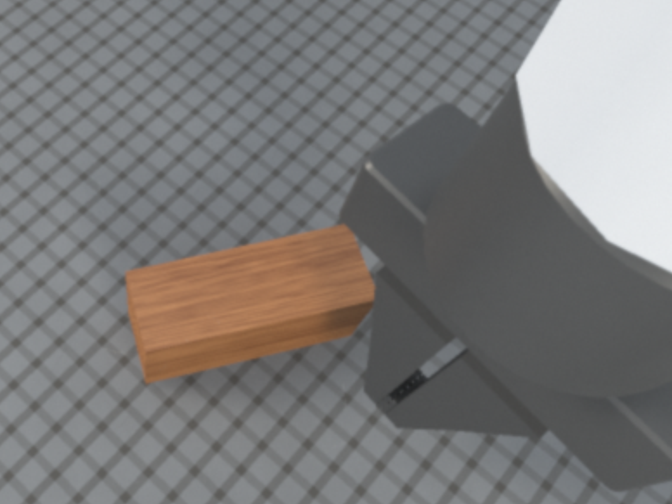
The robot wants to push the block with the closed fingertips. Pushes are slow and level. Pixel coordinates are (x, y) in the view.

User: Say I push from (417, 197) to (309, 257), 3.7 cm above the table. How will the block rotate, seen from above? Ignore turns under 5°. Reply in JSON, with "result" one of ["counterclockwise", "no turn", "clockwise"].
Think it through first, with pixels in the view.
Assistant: In the view, it goes mostly left.
The center of mass is at (244, 305). Projected to the push's height, it's at (248, 292).
The push's line passes through the center of mass.
Pushing left, through the center of mass, slides it with almost no turn.
Answer: {"result": "no turn"}
